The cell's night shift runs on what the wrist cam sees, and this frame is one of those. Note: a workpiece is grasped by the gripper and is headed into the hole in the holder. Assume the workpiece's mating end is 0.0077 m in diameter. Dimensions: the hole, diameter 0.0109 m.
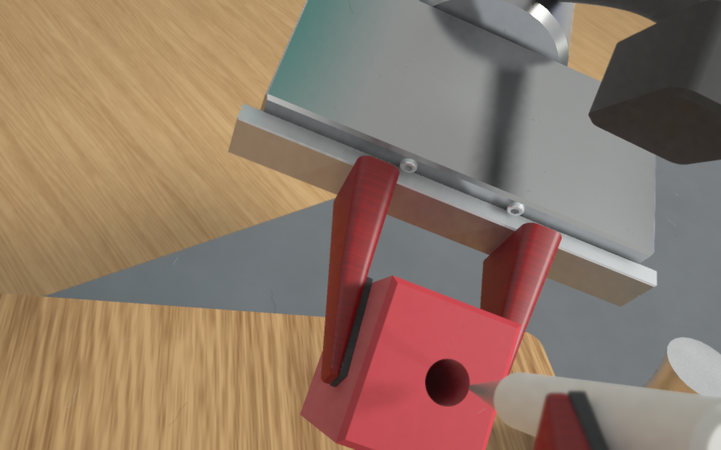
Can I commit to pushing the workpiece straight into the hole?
Not yet. Tilt the workpiece's back end 8° away from the viewer, pivoting on its leading end. Shift the workpiece 2.7 mm toward the viewer. Then slide it straight in.
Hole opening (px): x=447, y=382
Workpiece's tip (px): x=472, y=388
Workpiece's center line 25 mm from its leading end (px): x=503, y=396
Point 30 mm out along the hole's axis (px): x=499, y=391
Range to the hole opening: 16.8 cm
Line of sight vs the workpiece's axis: 13°
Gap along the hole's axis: 9.1 mm
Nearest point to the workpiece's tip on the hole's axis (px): x=461, y=384
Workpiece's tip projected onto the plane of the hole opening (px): x=458, y=385
